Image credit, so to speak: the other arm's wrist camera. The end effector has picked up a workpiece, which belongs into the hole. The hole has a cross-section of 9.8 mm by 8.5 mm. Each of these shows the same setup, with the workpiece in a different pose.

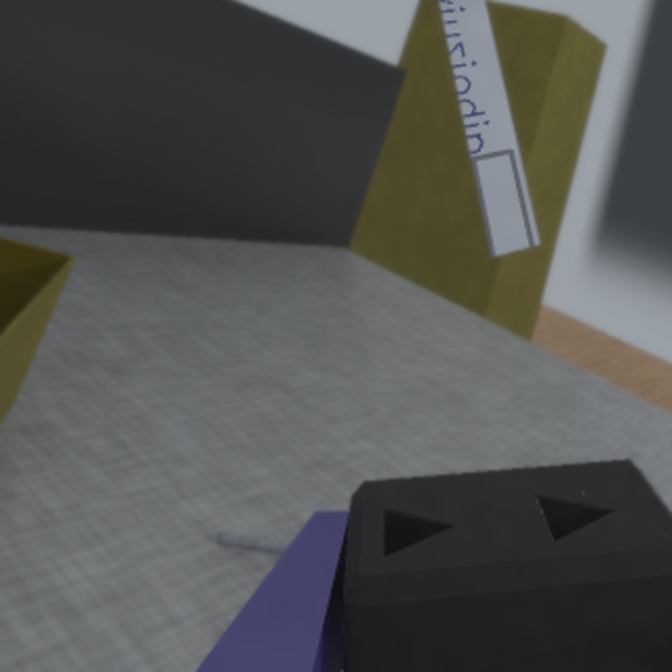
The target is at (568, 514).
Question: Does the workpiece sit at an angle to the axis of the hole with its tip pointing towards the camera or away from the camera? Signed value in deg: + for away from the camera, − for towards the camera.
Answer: -5.4

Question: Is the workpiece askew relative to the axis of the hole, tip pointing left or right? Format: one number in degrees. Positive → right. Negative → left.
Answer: 10.8

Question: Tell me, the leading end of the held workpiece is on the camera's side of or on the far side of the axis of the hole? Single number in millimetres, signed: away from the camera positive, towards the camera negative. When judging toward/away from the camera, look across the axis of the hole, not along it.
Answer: 11
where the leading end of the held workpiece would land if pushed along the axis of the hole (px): (518, 470)

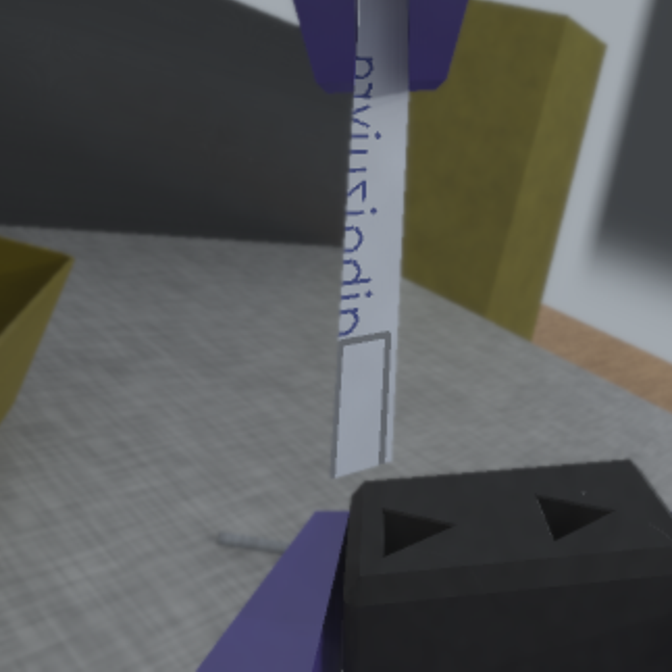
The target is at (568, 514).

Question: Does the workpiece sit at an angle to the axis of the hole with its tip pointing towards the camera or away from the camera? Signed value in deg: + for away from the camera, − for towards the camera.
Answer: 0.2

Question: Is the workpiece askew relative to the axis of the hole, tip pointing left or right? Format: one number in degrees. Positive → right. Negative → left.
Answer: -3.3

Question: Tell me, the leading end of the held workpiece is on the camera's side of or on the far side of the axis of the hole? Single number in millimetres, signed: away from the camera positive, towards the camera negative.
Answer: -7
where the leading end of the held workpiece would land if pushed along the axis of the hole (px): (351, 557)
